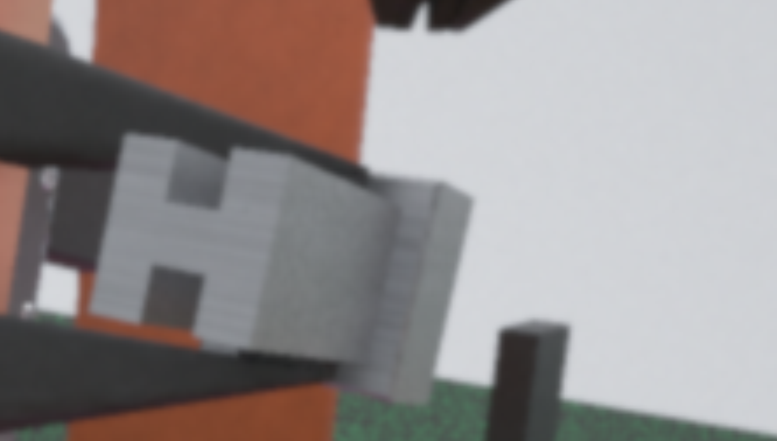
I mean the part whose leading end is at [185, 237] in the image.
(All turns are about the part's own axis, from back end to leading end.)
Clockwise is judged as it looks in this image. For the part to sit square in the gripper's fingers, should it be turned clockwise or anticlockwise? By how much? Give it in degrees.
Anticlockwise, 3°
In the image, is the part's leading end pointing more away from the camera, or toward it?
Toward
